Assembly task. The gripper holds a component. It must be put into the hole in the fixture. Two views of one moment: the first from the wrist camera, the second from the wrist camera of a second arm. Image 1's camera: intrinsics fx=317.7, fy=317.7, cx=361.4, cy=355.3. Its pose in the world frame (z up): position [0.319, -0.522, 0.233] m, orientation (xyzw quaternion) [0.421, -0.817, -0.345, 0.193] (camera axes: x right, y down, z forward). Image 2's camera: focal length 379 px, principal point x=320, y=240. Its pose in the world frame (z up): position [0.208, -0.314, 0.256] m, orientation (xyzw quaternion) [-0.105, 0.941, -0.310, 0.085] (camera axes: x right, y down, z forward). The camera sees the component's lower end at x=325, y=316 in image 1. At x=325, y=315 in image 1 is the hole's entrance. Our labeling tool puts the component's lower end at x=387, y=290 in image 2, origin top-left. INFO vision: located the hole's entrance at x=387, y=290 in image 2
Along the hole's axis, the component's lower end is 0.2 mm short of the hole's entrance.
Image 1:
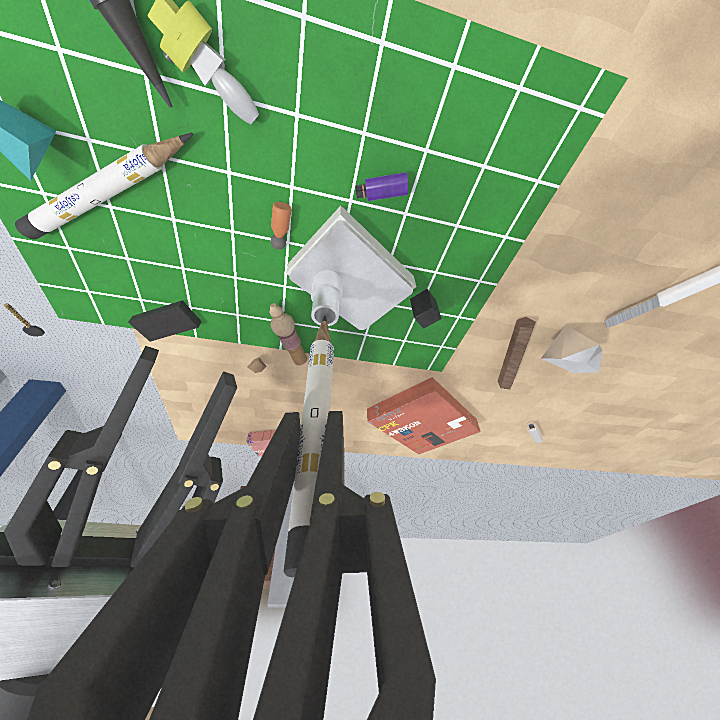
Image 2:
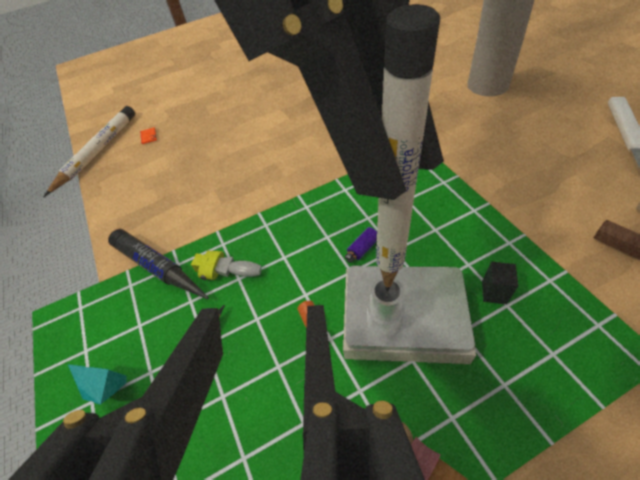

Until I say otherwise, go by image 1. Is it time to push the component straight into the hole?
Yes. It's lined up and straight, so guide it straight in.
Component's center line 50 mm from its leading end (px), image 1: x=320, y=371
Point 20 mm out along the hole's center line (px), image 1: x=323, y=335
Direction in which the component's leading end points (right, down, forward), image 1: [-0.02, -0.73, 0.69]
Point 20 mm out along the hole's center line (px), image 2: x=389, y=272
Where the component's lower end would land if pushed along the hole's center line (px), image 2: x=387, y=290
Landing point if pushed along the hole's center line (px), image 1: x=325, y=315
